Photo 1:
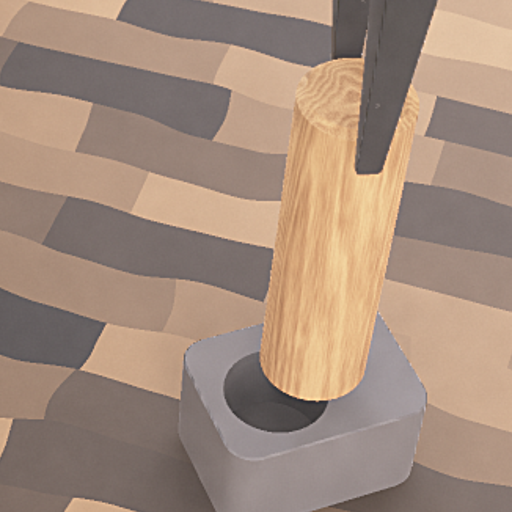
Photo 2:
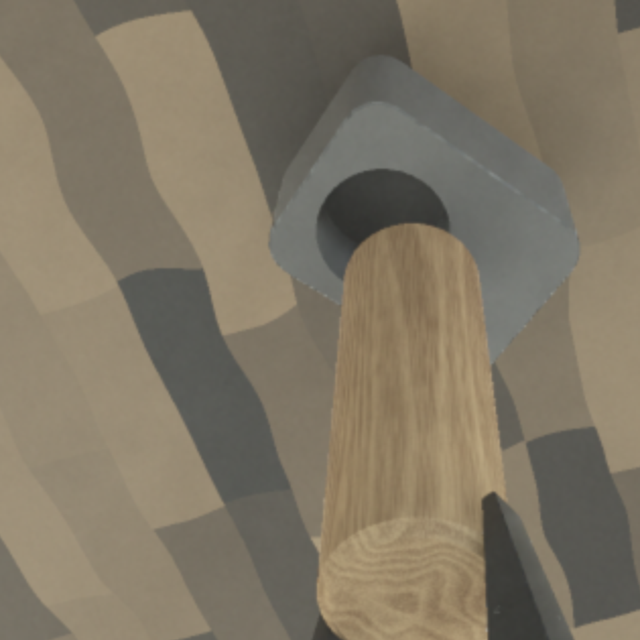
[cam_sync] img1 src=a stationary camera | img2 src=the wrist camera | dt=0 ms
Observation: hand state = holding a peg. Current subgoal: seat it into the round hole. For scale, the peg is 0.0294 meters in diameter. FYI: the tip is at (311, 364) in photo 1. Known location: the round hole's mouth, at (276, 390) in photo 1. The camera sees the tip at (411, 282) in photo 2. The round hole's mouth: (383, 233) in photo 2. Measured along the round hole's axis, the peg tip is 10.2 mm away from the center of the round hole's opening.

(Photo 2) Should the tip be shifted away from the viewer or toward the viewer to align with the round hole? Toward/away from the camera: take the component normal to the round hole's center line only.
toward
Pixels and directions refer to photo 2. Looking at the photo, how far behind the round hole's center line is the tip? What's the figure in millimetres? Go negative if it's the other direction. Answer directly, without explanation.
6.6
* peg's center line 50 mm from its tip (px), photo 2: (414, 411)
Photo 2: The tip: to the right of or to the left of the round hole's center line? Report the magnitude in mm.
right, 6.5 mm
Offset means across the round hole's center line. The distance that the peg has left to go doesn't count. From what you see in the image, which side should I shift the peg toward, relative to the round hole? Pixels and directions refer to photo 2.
The left
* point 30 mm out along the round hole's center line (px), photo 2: (380, 297)
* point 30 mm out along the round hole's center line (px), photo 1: (285, 320)
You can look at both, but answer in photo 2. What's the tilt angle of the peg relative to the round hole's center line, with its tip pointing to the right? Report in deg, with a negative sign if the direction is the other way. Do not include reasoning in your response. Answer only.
-0.4
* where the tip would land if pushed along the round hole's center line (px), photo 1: (308, 387)
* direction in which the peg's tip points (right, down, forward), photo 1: [-0.05, 0.65, 0.76]
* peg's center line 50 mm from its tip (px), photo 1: (333, 238)
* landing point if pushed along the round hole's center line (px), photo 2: (411, 261)
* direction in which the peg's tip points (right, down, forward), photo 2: [-0.01, -0.60, 0.80]
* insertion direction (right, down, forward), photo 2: [-0.01, -0.59, 0.81]
